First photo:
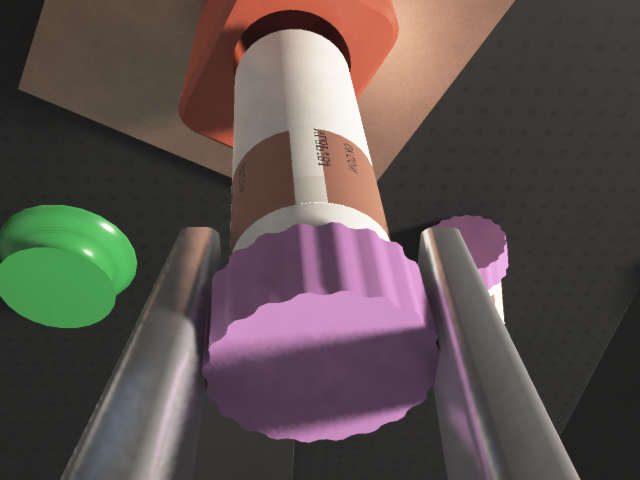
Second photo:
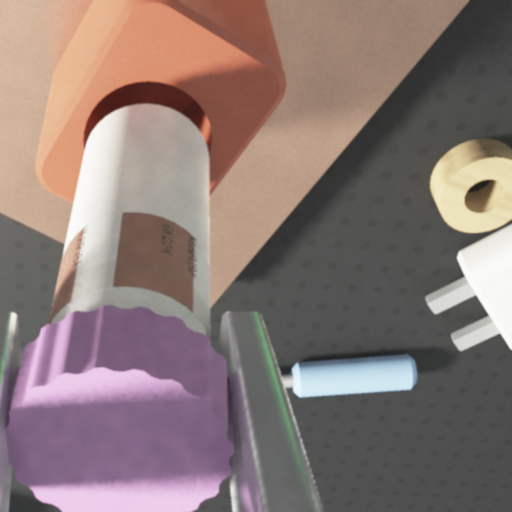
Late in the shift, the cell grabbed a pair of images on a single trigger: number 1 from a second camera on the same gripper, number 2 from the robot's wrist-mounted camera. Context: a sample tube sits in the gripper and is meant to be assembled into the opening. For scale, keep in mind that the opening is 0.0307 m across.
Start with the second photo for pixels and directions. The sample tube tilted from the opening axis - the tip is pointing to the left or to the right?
Right

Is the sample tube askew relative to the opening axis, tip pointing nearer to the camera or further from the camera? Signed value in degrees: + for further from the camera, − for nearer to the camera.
0
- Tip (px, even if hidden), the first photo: [292, 82]
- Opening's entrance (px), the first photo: [292, 67]
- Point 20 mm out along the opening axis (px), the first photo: [292, 107]
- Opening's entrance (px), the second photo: [147, 142]
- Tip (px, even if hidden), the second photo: [146, 160]
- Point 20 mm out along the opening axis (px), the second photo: [146, 186]
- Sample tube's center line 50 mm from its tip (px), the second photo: [133, 292]
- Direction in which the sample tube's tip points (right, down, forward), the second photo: [0.08, -0.67, 0.74]
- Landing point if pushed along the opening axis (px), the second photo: [147, 142]
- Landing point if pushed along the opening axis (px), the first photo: [292, 67]
